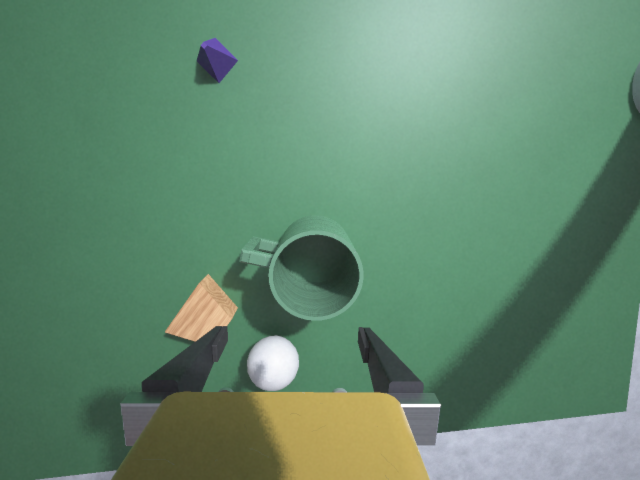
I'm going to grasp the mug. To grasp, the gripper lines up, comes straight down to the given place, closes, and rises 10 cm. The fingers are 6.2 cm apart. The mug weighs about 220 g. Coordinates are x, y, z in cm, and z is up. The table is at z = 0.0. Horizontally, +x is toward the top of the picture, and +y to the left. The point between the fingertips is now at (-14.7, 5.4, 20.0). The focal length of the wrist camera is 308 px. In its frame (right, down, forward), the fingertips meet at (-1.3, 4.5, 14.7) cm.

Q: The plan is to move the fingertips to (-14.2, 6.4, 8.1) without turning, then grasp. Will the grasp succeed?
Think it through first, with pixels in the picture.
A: Open fingertips: (253, 255) and (326, 257)
Their height above the table: 8.1 cm
Way in: clear.
The fingers overlap it by 0.8 cm from their tips.
Width at the pads: 0.7 cm
Once gripped, the pads press on it head-on.
Weight: about 220 g
Center of mass: (309, 258), 3.3 cm horizontally from the middle of where it's gripped
The pads can hold that.
Answer: Yes.
